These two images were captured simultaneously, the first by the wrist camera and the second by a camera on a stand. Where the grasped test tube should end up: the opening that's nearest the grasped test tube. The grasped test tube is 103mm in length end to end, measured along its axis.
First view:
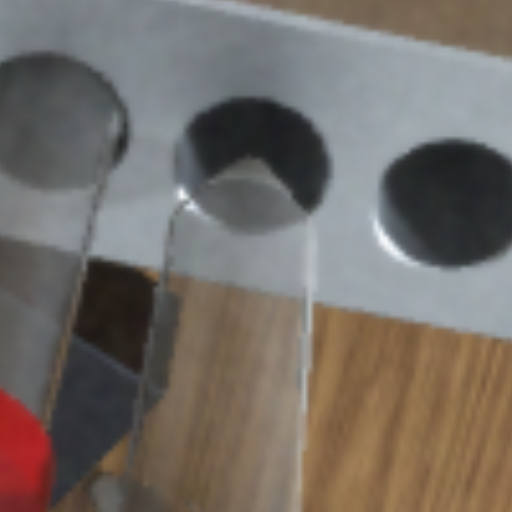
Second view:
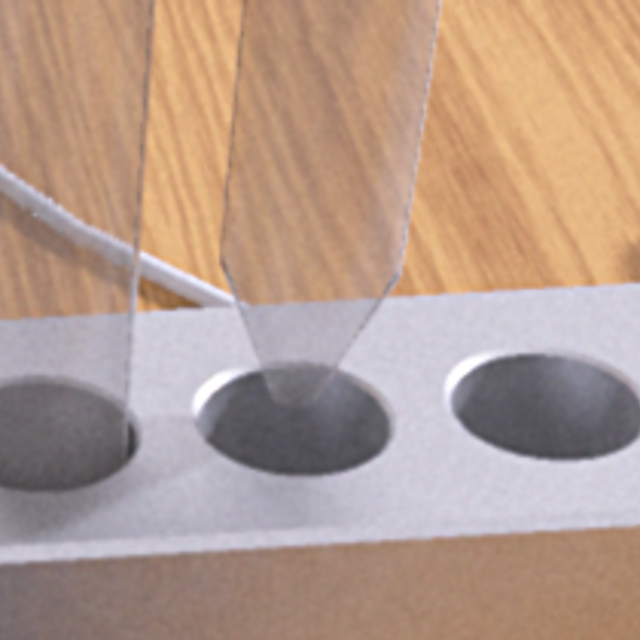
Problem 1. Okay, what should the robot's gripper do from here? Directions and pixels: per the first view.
It's lined up and straight, so slide it straight in.

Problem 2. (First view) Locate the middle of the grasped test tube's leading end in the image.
[250, 172]

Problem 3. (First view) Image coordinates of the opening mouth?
[251, 167]

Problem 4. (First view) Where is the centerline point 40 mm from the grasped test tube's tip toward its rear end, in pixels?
[218, 431]

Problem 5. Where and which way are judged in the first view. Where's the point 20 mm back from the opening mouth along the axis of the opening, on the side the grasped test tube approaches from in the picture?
[236, 283]

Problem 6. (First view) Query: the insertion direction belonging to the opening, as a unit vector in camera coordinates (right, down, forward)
[0.03, -0.34, 0.94]

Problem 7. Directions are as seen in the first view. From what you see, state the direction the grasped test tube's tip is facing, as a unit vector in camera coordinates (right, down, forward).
[0.03, -0.35, 0.94]

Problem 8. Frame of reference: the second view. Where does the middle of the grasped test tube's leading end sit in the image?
[294, 395]

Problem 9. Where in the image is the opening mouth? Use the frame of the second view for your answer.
[294, 417]

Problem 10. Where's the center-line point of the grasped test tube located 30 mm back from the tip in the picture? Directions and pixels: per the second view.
[336, 41]

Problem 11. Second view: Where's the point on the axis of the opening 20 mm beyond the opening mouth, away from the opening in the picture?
[320, 192]

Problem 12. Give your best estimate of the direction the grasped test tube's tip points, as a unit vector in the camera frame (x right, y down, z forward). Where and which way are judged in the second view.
[0.03, 0.74, 0.67]

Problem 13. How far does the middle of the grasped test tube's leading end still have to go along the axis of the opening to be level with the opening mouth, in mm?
1.8 mm

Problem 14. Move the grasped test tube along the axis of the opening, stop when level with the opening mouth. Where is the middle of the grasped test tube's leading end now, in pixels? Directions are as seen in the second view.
[291, 413]

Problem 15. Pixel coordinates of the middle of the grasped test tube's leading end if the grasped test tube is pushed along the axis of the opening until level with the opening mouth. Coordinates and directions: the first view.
[251, 162]
